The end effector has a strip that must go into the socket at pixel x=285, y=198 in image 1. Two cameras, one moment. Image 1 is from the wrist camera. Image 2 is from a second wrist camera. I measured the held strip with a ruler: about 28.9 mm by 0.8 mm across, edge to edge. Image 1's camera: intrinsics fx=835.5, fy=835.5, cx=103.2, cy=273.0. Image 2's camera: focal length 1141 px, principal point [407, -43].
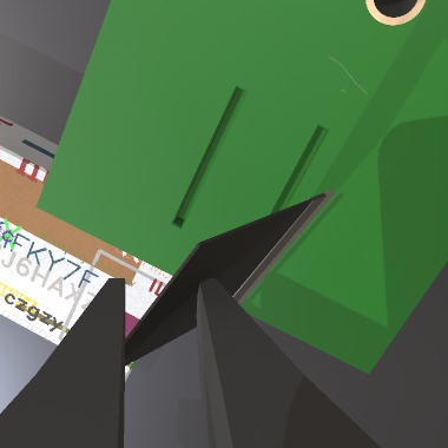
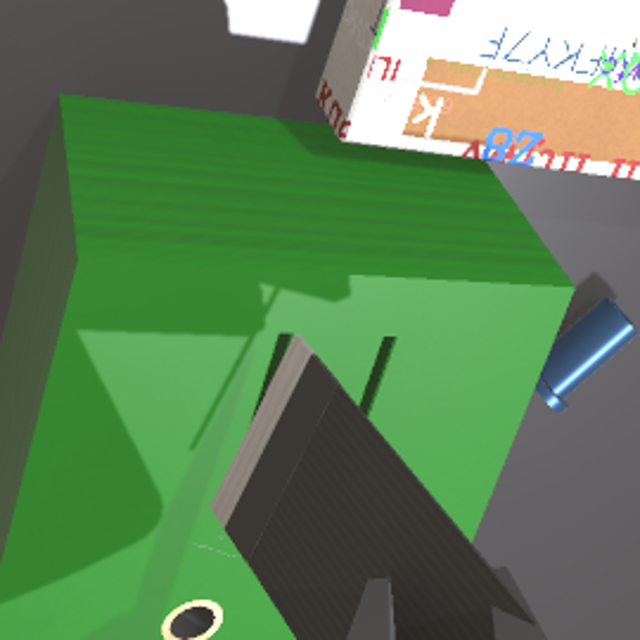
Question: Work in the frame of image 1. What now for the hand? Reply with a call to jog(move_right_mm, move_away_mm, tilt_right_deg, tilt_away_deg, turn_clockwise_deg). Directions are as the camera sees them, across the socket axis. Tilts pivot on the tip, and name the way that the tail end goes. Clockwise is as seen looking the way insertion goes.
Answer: jog(-2.8, -6.7, 20, 5, -10)
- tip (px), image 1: [284, 249]
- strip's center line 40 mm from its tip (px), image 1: [170, 304]
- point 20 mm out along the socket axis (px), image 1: [271, 239]
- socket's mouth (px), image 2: [258, 419]
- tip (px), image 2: [253, 421]
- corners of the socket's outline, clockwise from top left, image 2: [279, 334], [291, 335], [238, 498], [226, 499]
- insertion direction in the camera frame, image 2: [-0.32, -0.38, 0.87]
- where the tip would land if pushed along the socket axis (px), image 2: [243, 384]
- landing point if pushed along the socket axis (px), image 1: [289, 234]
